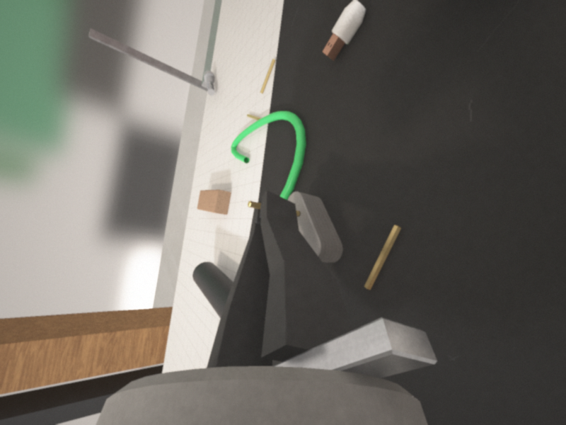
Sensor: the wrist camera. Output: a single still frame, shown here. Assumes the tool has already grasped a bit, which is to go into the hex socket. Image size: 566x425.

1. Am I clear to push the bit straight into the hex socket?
Yes. It's lined up and straight, so guide it straight in.
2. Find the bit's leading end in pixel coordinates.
(298, 213)
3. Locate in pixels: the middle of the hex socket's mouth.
(298, 213)
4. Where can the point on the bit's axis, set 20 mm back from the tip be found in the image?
(271, 208)
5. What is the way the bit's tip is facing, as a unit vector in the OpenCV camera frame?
[0.80, 0.15, 0.57]
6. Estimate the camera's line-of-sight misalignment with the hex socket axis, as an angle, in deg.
51
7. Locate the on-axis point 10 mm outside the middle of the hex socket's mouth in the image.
(285, 211)
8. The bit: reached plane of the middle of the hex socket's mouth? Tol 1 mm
Yes
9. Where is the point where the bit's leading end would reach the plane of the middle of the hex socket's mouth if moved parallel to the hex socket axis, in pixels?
(298, 213)
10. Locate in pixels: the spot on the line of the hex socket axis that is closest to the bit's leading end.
(298, 213)
